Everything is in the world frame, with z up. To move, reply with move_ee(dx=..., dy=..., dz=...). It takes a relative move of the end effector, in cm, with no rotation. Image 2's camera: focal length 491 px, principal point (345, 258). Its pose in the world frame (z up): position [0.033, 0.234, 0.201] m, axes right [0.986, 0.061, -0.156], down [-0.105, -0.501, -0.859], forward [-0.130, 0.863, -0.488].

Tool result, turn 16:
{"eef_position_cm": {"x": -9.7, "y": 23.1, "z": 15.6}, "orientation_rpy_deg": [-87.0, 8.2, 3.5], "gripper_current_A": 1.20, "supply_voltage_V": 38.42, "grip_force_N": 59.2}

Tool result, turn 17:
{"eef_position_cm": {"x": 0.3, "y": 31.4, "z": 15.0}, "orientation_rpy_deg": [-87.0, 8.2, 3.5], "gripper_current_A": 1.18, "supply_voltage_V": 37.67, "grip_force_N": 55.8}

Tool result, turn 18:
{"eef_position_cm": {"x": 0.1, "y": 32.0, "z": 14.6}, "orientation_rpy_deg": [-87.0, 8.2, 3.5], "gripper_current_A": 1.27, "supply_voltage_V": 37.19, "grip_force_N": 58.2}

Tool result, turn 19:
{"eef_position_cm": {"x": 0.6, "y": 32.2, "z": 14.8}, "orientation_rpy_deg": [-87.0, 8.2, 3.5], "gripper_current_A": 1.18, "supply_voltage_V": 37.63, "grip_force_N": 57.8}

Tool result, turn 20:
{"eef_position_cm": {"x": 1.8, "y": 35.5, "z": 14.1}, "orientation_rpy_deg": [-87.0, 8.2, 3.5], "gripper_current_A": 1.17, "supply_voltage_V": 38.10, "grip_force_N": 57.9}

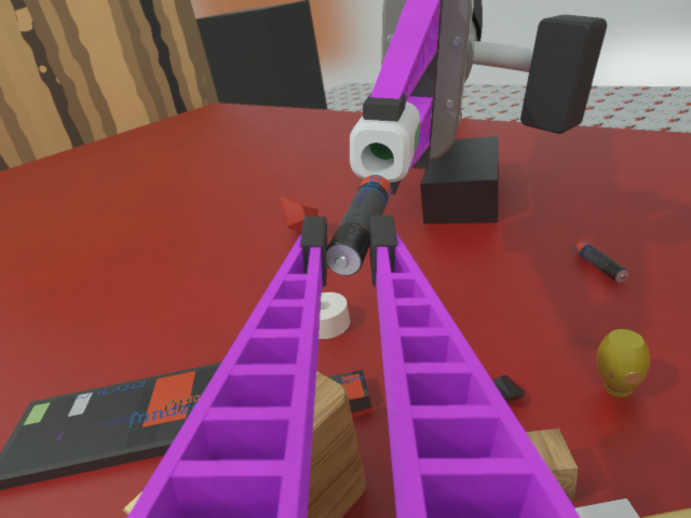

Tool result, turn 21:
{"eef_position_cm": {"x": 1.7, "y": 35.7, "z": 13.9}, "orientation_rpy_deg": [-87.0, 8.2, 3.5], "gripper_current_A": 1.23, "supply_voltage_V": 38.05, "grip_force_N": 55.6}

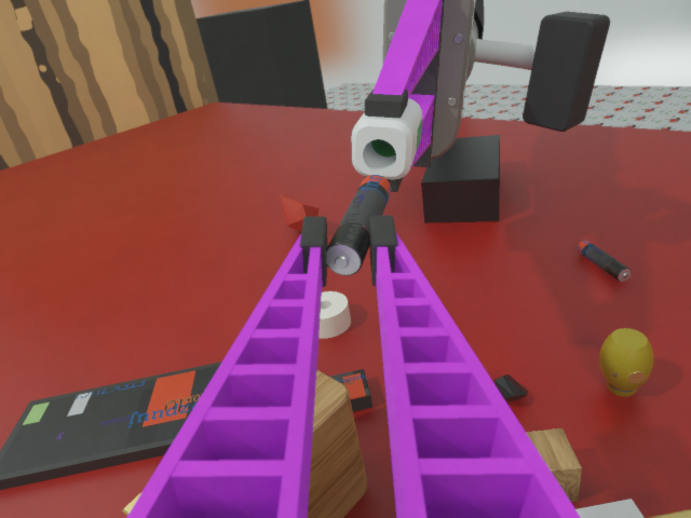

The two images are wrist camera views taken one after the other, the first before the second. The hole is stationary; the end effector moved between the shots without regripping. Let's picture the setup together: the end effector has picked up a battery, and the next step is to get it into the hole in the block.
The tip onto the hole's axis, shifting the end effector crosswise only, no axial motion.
move_ee(dx=-0.2, dy=0.0, dz=0.4)
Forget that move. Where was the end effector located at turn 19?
{"x": 0.6, "y": 32.2, "z": 14.8}
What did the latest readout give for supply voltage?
38.05 V
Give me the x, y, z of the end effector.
{"x": 1.7, "y": 35.7, "z": 13.9}
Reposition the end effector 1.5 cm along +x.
move_ee(dx=1.5, dy=0.0, dz=0.0)
